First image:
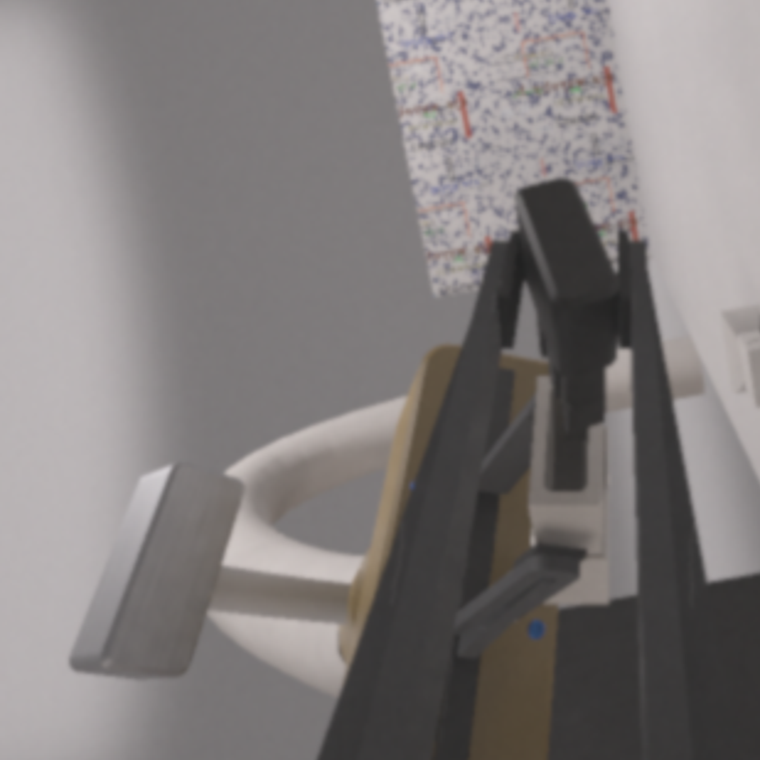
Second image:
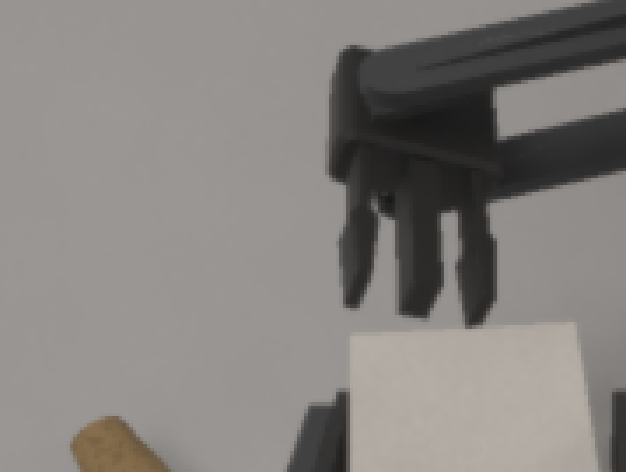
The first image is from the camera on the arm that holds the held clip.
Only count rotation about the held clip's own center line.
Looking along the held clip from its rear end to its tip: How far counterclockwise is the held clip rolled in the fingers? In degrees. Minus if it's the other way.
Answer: 20

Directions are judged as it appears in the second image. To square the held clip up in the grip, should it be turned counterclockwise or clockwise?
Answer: Counterclockwise
